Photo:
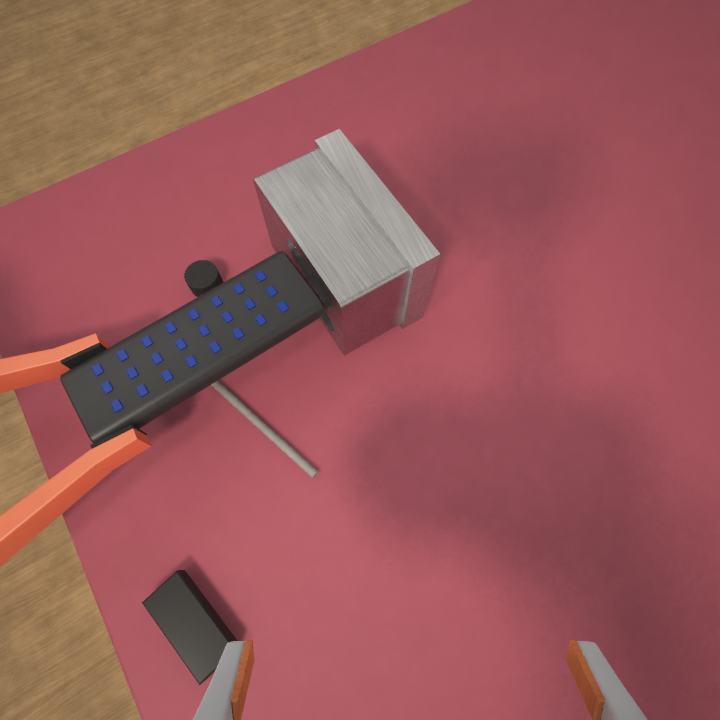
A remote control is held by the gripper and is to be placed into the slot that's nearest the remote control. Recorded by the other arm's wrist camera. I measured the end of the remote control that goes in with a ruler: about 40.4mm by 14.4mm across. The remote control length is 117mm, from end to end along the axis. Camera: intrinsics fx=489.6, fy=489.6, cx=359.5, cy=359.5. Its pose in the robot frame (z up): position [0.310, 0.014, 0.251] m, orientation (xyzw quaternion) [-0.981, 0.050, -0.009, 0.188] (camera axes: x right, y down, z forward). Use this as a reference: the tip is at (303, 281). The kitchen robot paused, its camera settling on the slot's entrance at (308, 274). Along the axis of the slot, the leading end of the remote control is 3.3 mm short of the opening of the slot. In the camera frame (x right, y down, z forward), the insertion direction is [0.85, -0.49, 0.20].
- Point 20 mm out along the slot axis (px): (272, 293)
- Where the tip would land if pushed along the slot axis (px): (309, 278)

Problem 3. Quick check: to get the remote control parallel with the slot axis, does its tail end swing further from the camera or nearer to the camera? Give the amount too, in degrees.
Further, 2 degrees

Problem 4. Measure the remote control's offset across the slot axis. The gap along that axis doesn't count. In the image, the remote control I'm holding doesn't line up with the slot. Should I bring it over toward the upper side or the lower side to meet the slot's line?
upper

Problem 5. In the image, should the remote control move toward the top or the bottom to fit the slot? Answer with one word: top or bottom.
top

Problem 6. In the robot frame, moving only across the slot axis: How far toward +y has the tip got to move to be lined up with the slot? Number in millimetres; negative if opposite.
0

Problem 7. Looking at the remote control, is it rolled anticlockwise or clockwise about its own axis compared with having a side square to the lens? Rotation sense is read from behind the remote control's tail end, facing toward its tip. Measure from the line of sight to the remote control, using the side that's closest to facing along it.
Anticlockwise

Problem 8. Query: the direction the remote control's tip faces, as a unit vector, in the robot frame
[0.87, 0.49, 0.00]
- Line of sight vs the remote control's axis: 78 degrees
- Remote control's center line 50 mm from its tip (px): (214, 334)
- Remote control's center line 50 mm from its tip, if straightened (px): (212, 330)
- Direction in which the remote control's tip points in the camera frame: [0.82, -0.53, 0.21]

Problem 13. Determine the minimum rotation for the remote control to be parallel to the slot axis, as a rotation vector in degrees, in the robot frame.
[0, 0, -3]

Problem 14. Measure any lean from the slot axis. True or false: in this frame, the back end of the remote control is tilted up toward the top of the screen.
False

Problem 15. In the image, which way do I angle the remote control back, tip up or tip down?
Tip down

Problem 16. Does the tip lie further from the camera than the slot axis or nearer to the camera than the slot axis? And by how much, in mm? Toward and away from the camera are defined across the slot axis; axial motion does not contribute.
Can't tell exactly from this view: somewhere between 1 mm nearer and 10 mm further. I'd look again from closer, or from another side.
